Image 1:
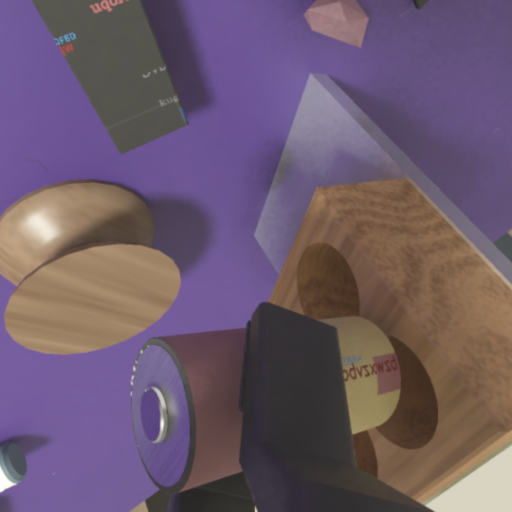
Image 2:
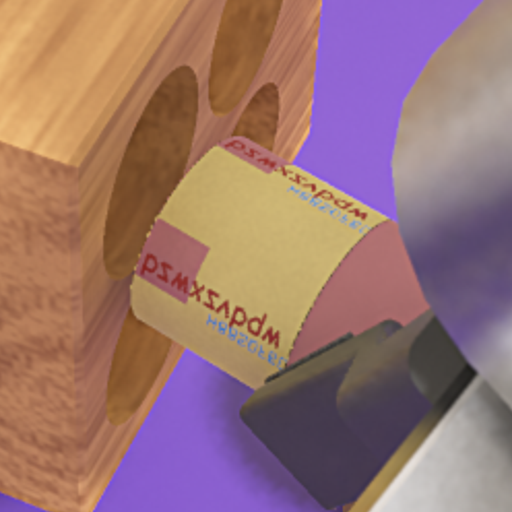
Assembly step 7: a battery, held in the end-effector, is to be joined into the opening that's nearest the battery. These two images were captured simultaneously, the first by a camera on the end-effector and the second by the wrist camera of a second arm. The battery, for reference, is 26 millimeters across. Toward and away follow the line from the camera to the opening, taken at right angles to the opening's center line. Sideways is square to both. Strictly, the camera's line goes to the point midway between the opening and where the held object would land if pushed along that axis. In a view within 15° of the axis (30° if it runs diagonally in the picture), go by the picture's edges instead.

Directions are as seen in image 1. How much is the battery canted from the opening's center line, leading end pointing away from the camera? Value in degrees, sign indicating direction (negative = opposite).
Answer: 10

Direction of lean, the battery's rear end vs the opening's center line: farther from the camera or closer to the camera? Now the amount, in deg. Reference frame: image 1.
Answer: closer, 10°

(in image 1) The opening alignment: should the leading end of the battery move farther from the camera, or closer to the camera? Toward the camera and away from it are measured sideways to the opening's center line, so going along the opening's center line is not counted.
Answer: closer

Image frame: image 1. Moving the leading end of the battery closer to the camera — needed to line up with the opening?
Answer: yes

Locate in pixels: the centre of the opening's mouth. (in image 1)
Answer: [391, 390]

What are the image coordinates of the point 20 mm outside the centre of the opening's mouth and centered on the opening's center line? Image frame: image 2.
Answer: [304, 226]

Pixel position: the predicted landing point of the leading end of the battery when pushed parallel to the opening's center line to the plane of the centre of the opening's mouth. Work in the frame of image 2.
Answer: [151, 213]

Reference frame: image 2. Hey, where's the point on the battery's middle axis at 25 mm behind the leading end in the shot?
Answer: [360, 327]

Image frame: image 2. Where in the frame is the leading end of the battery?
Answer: [191, 227]

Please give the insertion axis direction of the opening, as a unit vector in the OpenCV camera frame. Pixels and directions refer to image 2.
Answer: [-0.91, -0.32, 0.25]

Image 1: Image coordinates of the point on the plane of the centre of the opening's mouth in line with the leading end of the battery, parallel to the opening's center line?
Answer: [374, 364]

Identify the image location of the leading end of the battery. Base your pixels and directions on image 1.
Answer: [357, 371]

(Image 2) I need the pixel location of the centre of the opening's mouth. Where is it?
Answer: [152, 173]

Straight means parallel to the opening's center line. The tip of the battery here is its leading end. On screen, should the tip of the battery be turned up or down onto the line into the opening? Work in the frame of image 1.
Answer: up

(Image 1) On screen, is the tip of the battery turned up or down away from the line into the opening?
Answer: down
